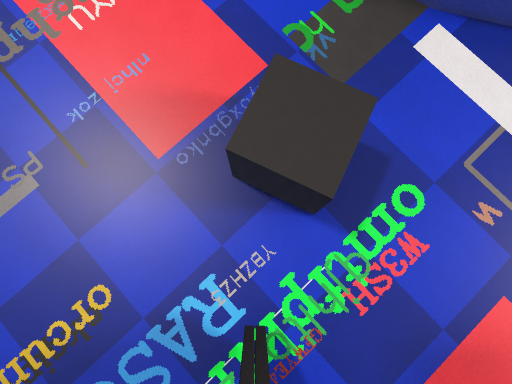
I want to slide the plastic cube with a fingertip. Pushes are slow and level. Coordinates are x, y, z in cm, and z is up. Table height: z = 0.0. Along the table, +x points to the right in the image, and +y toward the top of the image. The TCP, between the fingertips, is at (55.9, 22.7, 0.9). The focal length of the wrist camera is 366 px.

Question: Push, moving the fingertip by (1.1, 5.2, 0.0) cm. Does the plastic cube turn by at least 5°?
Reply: No
